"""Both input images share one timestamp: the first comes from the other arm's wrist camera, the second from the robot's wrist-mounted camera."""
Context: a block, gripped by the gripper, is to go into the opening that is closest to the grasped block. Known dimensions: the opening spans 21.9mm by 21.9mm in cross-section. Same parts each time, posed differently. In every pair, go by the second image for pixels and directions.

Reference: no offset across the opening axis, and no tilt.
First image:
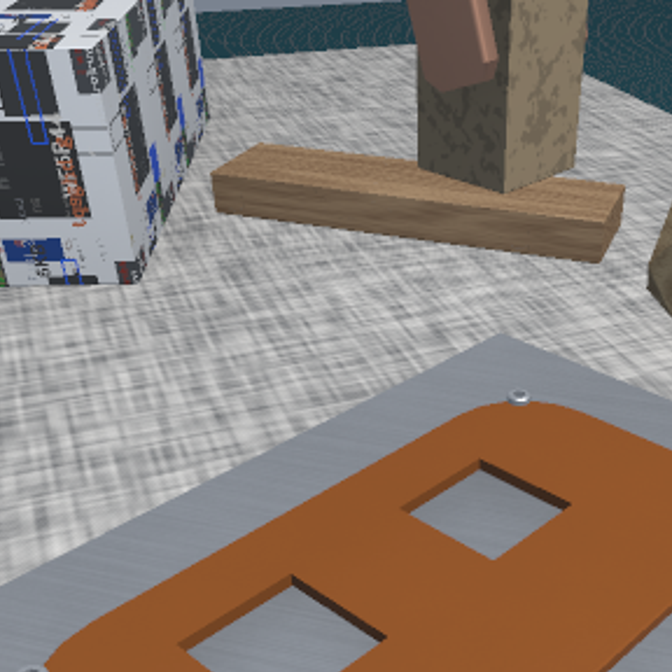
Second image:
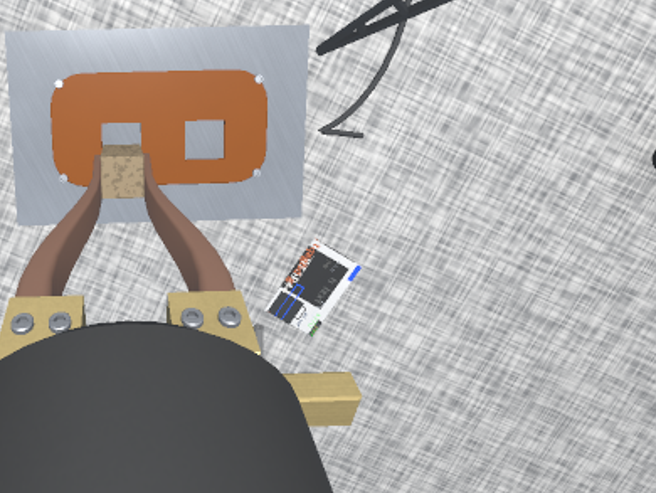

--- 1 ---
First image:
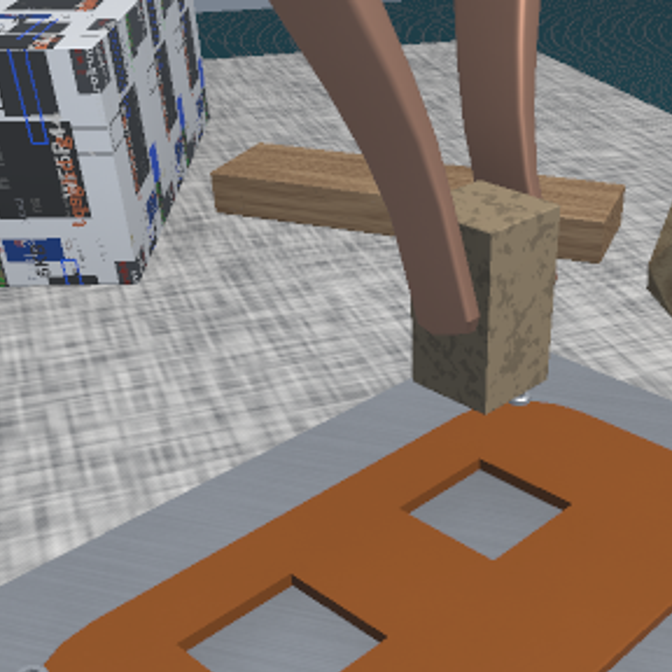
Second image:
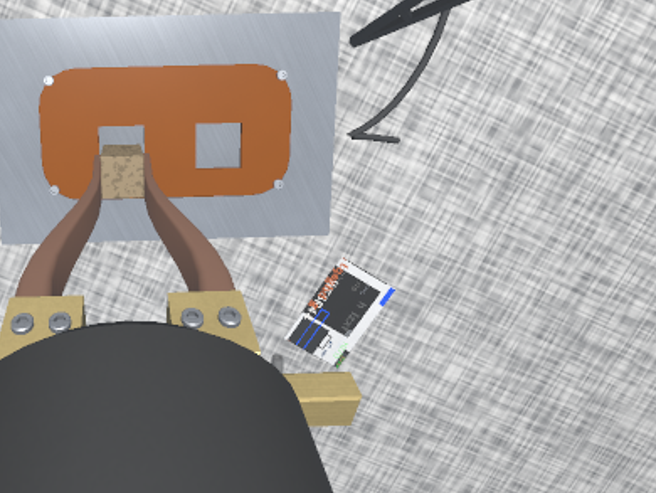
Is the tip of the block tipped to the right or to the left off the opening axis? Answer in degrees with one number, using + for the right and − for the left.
0
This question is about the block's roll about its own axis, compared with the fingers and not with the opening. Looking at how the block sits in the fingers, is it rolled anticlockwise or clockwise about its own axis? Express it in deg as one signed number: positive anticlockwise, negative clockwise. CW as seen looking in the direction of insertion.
0
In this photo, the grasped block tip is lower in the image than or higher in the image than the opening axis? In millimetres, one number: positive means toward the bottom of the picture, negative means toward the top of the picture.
2.1
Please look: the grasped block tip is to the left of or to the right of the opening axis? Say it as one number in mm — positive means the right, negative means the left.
0.1
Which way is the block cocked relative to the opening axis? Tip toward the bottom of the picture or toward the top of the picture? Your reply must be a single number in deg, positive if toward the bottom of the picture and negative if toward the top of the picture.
0

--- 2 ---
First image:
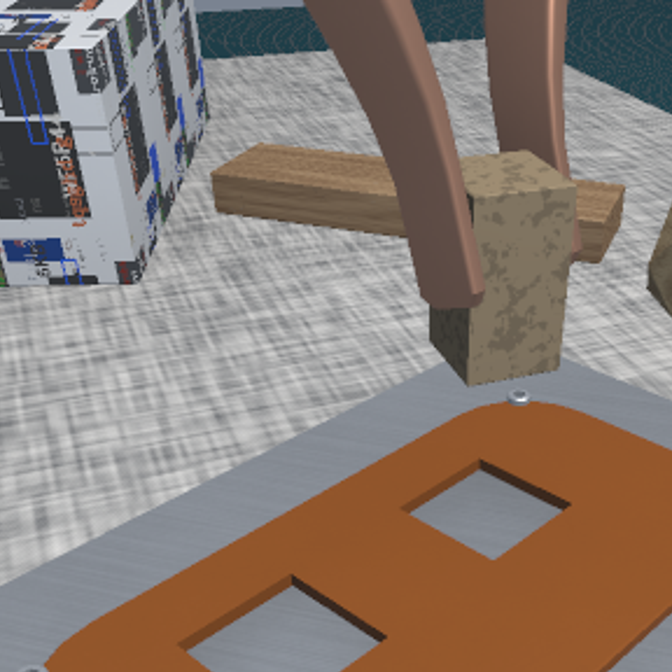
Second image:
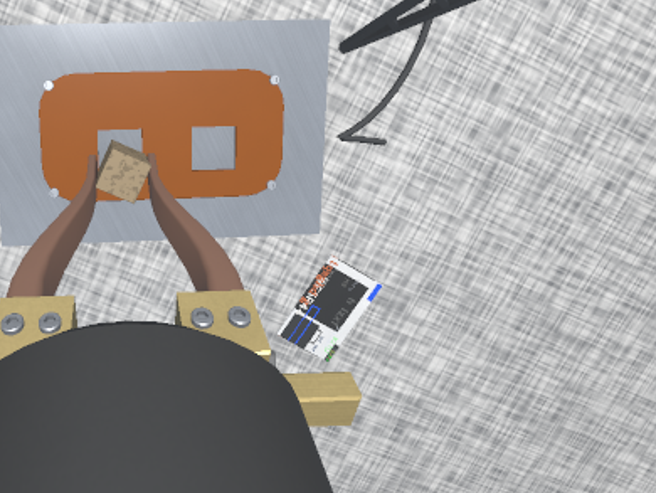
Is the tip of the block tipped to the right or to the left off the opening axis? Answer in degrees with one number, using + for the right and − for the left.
0
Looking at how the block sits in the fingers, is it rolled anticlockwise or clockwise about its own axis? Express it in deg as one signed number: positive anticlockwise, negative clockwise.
-25
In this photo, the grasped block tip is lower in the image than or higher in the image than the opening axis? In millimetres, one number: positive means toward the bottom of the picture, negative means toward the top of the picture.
0.0
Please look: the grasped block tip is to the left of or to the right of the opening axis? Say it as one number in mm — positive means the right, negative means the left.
-0.5
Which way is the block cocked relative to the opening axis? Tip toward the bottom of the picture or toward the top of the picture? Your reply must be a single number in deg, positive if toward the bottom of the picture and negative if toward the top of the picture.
1

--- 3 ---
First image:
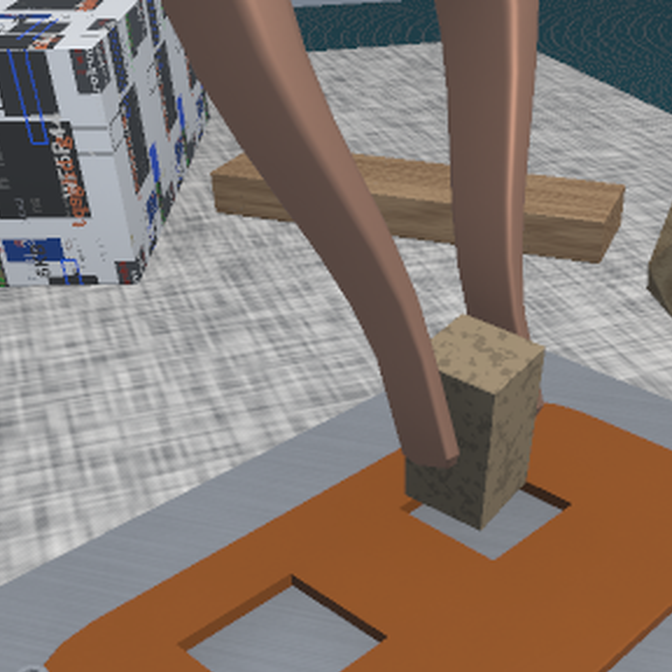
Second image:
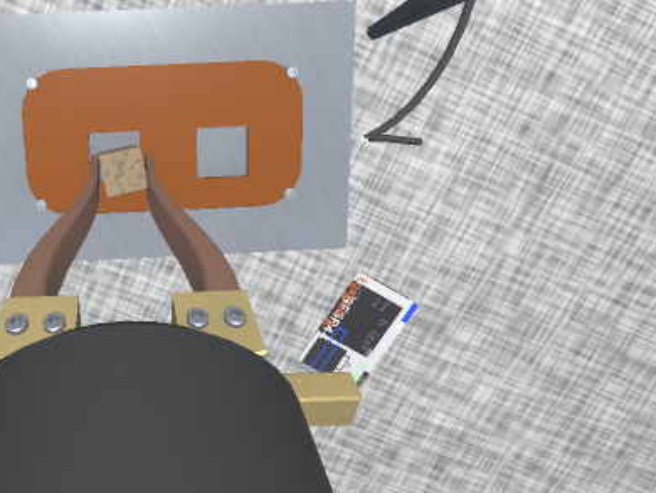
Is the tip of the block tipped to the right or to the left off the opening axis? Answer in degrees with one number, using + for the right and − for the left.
-3
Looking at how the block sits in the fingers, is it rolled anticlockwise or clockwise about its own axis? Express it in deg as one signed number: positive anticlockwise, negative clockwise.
11
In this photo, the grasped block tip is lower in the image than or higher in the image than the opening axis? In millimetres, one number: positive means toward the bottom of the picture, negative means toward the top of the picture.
3.3
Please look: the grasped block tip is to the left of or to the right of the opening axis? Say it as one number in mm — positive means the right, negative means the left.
1.8
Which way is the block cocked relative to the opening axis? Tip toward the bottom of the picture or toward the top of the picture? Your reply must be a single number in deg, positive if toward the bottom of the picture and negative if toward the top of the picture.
7

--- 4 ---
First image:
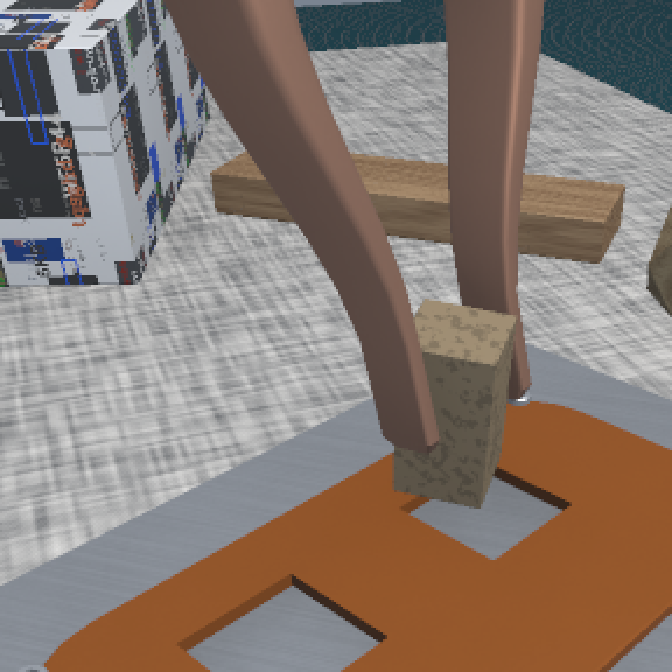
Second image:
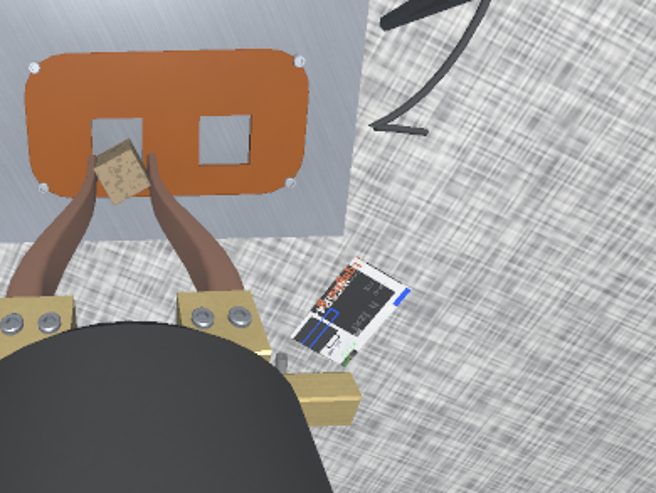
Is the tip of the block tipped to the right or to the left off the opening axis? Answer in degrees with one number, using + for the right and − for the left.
-1
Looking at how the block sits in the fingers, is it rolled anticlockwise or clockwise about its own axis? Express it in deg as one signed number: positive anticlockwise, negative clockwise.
27
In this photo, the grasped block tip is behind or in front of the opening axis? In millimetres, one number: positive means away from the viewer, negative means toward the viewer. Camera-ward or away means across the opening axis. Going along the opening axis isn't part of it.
7.1
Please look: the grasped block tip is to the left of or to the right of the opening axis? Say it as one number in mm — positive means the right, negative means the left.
2.7
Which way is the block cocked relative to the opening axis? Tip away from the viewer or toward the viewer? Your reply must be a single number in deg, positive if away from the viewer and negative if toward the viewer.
6
